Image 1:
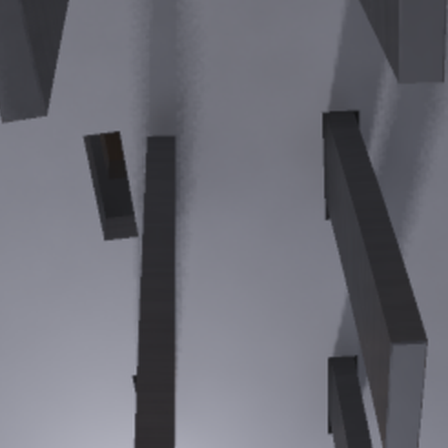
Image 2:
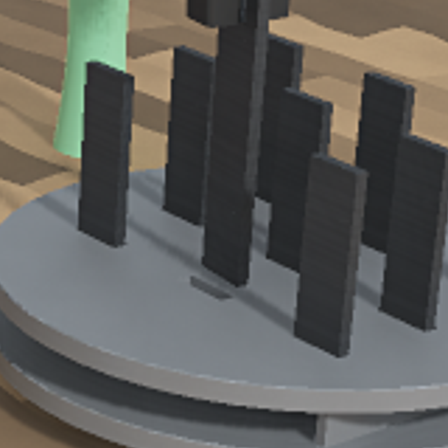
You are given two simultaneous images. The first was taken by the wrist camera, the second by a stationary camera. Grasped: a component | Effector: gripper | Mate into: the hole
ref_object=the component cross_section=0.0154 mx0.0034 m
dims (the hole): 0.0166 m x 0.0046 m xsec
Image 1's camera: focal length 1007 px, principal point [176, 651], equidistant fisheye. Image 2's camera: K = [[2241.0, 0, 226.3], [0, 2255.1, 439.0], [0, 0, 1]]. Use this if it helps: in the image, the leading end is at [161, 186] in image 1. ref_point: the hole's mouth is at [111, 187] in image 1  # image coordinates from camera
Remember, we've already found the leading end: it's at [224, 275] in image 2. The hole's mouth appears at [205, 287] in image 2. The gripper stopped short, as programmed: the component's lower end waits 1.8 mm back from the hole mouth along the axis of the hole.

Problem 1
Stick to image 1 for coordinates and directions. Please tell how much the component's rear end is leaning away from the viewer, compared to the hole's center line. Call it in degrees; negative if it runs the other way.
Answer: 1
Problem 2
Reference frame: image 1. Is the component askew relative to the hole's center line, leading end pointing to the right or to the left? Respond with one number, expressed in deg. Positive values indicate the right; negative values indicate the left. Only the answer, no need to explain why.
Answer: 1
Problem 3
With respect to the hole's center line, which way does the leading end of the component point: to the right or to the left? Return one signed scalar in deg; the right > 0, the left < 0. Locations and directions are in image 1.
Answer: 1
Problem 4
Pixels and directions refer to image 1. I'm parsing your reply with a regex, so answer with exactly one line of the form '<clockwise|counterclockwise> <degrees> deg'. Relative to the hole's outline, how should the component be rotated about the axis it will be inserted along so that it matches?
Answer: counterclockwise 7 deg
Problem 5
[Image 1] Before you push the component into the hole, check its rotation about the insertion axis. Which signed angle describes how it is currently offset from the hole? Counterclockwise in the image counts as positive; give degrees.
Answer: -7°
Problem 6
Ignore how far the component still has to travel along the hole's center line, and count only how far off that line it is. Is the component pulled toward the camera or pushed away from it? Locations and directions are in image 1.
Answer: pulled
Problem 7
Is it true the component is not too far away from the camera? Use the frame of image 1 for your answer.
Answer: Yes
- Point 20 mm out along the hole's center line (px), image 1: [107, 277]
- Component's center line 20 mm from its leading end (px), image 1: [159, 280]
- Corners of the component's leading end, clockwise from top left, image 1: [146, 135], [175, 135], [175, 235], [149, 235]
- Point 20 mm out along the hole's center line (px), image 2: [211, 211]
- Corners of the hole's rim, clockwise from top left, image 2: [177, 278], [190, 275], [234, 296], [220, 300]
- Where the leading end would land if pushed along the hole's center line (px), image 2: [224, 282]
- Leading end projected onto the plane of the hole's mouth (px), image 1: [161, 179]
